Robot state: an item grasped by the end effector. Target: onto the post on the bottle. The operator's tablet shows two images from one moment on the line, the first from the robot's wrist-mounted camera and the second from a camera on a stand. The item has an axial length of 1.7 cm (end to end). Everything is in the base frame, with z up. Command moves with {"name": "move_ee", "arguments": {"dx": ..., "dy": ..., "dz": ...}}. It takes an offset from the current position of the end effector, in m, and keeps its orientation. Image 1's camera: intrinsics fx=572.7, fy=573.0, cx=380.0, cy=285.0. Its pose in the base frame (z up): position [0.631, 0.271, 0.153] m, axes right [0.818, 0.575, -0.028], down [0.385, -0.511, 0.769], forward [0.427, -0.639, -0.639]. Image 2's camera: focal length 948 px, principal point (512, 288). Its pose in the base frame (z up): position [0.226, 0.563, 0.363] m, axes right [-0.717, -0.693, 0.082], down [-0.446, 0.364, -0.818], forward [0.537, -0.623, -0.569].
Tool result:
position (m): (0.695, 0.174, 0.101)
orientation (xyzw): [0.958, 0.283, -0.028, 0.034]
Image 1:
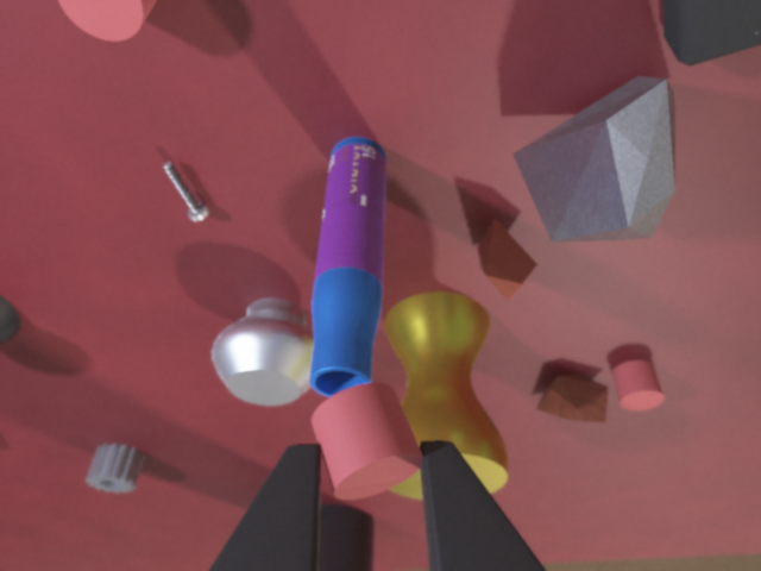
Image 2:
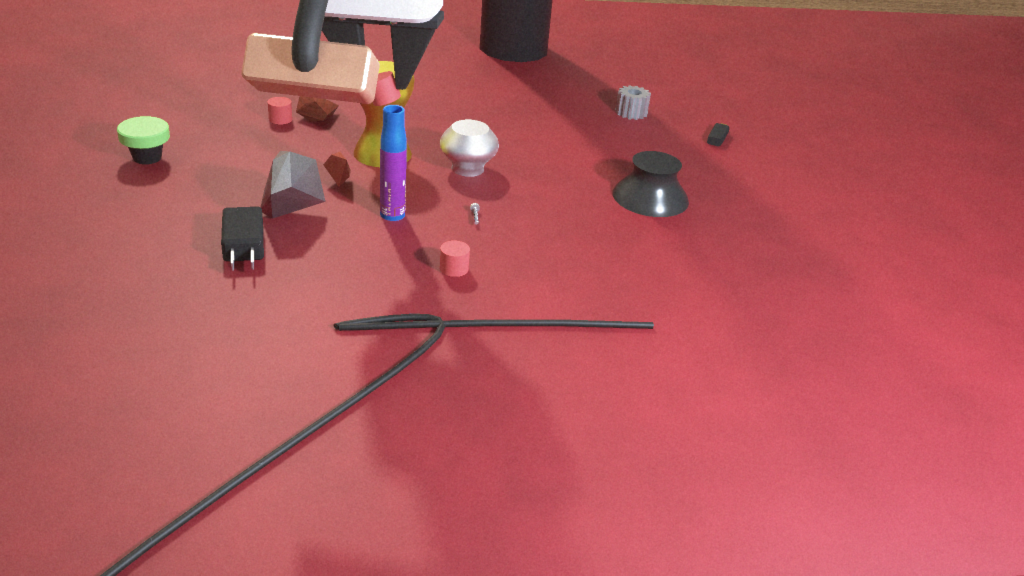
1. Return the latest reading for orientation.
[0.958, 0.283, -0.028, 0.034]
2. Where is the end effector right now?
(0.695, 0.174, 0.101)
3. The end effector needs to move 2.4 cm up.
{"name": "move_ee", "arguments": {"dx": 0.000, "dy": 0.000, "dz": 0.024}}
